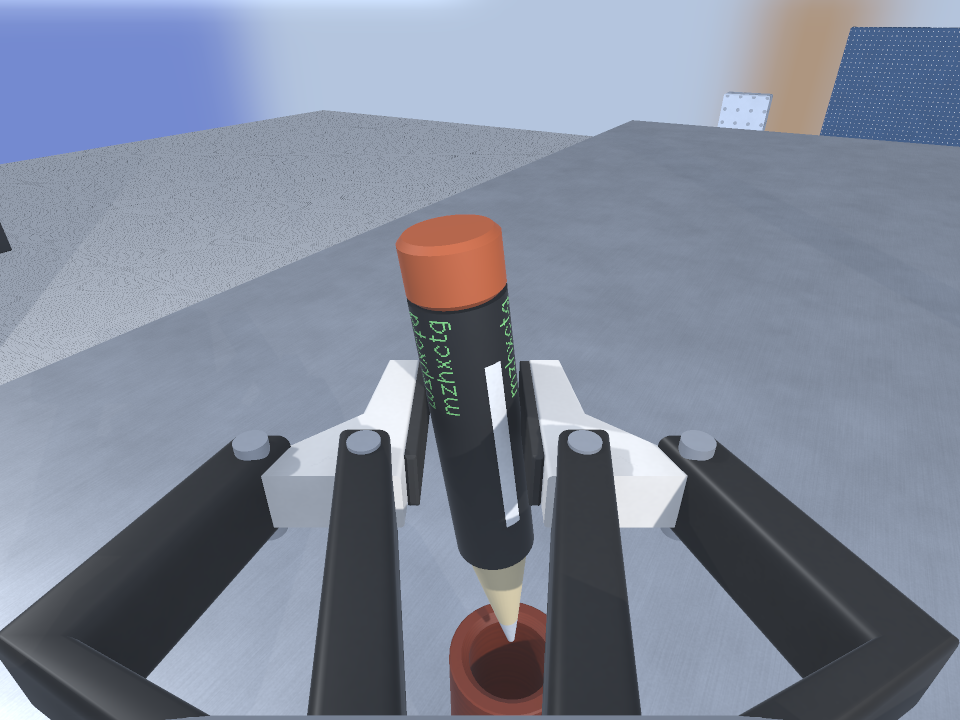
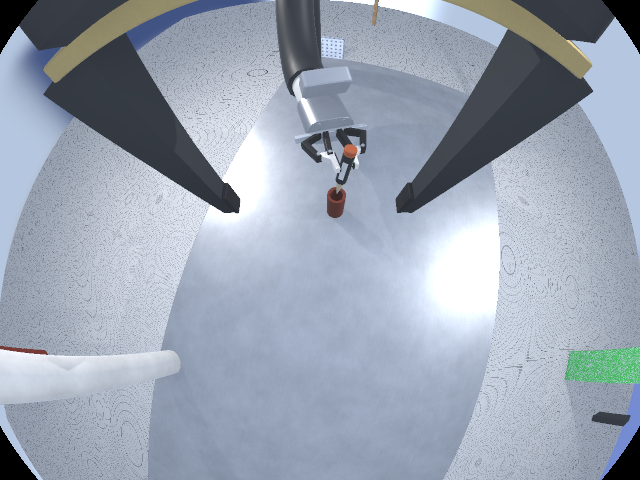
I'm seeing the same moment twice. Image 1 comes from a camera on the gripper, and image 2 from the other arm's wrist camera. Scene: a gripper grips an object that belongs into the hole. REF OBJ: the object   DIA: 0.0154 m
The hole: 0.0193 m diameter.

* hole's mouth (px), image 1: (510, 653)
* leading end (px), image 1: (511, 638)
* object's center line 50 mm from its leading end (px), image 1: (485, 475)
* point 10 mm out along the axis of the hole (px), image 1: (511, 626)
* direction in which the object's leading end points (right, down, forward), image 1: [0.13, 0.85, 0.51]
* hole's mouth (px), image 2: (336, 194)
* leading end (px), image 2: (336, 193)
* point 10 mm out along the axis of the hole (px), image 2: (337, 191)
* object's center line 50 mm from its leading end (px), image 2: (343, 172)
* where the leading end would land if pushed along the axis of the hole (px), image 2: (336, 194)
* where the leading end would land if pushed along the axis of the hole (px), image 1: (510, 652)
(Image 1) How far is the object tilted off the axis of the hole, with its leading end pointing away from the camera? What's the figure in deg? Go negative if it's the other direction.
1
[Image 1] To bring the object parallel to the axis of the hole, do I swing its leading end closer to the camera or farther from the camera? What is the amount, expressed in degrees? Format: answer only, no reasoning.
closer, 1°
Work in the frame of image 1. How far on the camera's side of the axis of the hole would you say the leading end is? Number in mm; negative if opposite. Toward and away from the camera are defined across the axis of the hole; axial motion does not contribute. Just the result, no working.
0
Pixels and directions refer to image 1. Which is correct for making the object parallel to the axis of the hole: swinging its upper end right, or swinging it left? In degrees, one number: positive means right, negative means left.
7
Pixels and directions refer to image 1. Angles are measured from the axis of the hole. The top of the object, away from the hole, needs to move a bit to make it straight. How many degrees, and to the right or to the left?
7° to the right
